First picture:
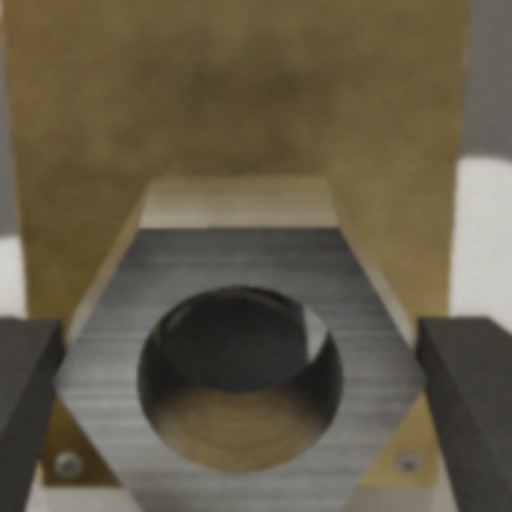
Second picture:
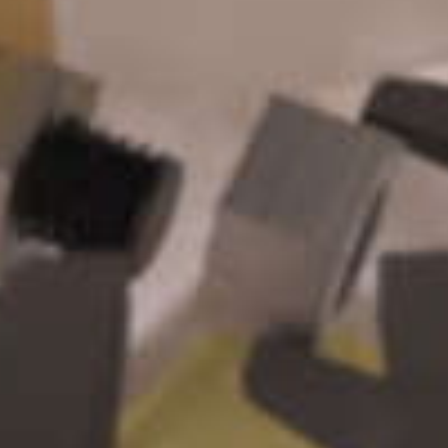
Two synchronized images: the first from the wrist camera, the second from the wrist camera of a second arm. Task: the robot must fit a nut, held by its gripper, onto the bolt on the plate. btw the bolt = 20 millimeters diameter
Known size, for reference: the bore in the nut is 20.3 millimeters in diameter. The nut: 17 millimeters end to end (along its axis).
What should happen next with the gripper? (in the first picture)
Tilt the nut's tail end 2° to the far side, pivoting on its leading end. Shift the nut 0.7 mm left and 12.8 mm to the far side. Then push it straight on.
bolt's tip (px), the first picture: (233, 361)
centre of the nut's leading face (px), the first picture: (239, 312)
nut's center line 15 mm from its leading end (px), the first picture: (239, 372)
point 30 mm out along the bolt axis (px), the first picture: (233, 501)
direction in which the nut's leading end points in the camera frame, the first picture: [0.01, -0.32, 0.95]
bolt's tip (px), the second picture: (159, 221)
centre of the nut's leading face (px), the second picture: (243, 207)
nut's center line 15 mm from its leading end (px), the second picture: (346, 246)
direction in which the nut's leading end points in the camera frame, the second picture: [-0.92, -0.33, 0.21]
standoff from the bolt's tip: 12.4 mm
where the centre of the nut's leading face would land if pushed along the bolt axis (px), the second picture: (161, 175)
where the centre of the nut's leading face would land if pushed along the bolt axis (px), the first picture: (238, 269)
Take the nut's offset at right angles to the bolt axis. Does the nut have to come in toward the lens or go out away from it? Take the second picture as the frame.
out
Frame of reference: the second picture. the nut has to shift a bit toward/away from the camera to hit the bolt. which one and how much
away, 11.2 mm
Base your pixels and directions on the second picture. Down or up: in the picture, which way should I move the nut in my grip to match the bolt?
down
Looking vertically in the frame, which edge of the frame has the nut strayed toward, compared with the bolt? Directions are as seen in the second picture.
The top edge
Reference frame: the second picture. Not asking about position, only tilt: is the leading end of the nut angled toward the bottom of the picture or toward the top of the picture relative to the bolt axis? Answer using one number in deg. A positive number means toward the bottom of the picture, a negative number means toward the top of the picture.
1
